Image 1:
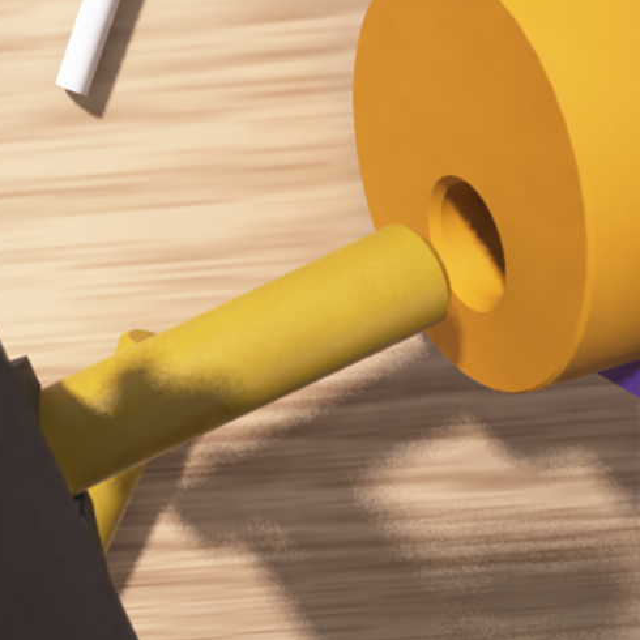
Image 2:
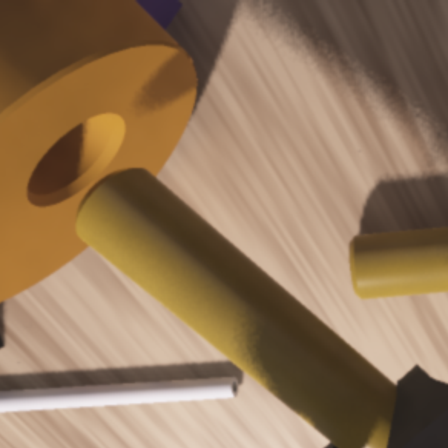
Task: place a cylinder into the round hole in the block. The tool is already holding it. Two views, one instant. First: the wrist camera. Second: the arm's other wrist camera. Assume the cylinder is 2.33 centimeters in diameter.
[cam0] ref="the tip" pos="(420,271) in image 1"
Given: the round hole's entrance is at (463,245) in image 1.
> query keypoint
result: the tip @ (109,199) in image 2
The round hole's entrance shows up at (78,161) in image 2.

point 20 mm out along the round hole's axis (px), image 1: (371,275)
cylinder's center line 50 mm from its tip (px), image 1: (204,373)
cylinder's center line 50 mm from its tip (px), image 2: (270,334)
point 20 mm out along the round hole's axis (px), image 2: (148,220)
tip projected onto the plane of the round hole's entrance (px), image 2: (64,162)
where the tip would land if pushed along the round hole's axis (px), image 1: (478,252)
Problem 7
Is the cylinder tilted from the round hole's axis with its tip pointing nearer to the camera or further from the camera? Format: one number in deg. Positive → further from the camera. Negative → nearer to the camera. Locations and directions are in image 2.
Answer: +8.9
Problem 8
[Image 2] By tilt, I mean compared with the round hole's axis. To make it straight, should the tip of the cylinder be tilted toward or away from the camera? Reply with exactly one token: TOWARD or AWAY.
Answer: TOWARD
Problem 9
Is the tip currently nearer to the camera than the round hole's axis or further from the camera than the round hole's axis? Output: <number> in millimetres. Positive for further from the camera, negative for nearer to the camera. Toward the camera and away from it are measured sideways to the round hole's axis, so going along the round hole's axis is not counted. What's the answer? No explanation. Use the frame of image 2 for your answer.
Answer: -5
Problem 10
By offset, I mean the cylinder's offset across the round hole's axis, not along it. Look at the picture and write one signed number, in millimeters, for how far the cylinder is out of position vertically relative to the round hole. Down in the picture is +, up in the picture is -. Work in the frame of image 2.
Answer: +2 mm
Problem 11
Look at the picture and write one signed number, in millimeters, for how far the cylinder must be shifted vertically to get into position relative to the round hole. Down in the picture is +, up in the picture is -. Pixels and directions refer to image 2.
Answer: -2 mm
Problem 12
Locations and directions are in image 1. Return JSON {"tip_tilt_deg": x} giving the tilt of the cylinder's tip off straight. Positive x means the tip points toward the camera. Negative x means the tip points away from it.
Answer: {"tip_tilt_deg": -5.9}
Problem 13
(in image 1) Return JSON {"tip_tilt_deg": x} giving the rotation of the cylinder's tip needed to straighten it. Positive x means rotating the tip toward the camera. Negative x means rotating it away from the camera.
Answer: {"tip_tilt_deg": 5.9}
